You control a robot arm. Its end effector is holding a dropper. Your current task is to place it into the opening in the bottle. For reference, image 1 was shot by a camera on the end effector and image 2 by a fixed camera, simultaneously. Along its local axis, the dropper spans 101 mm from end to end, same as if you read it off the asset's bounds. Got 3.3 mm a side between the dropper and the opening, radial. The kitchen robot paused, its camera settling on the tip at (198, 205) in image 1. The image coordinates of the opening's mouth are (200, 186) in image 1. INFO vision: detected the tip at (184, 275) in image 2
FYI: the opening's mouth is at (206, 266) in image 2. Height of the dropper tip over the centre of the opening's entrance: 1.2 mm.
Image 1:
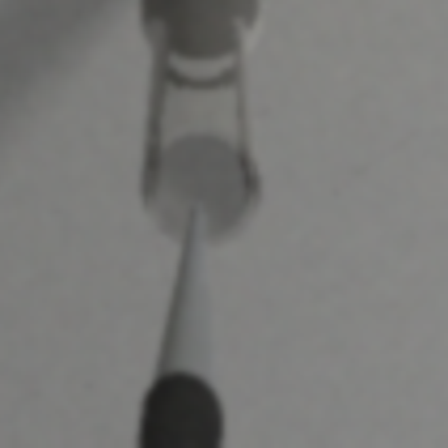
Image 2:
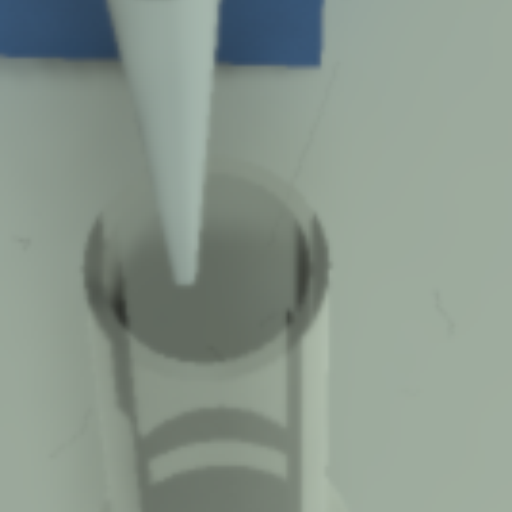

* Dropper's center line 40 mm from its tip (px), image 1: (181, 423)
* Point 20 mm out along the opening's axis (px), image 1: (200, 283)
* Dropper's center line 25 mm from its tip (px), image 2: (169, 68)
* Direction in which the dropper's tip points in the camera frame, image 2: [0.00, 0.64, 0.77]
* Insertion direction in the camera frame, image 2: [-0.01, 0.60, 0.80]
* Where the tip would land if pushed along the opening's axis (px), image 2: (185, 283)
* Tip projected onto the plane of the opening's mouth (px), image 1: (198, 200)
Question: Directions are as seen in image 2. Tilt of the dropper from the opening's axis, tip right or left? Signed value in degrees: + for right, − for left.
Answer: 0
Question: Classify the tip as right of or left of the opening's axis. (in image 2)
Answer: Left
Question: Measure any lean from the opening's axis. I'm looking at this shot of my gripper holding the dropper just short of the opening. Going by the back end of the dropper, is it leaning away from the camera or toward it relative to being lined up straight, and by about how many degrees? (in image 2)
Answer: Away from the camera, 3°
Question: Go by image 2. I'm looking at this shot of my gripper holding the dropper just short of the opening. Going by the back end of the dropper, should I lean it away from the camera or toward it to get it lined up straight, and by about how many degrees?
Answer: Toward the camera, 3°
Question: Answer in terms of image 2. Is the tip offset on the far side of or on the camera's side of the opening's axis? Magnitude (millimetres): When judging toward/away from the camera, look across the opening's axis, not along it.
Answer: Camera's side, 1.2 mm
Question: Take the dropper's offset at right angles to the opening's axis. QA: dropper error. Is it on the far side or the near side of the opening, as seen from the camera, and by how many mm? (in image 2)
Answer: Near side, 1.2 mm
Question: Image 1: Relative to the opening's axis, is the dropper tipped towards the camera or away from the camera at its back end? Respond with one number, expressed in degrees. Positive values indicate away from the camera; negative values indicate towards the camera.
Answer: -2
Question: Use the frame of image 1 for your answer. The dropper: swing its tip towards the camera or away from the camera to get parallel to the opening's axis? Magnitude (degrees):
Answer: Towards, 2°
